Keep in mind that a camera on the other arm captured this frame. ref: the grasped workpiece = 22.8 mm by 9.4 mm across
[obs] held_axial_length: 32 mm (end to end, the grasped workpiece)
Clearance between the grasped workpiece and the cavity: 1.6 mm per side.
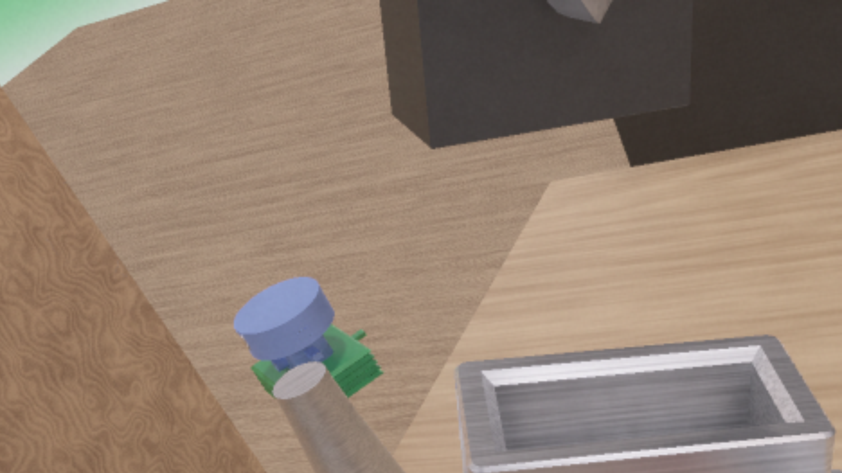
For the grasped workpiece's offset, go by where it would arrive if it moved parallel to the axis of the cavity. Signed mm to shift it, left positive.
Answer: -8 mm

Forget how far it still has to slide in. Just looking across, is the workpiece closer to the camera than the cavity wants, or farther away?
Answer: farther away
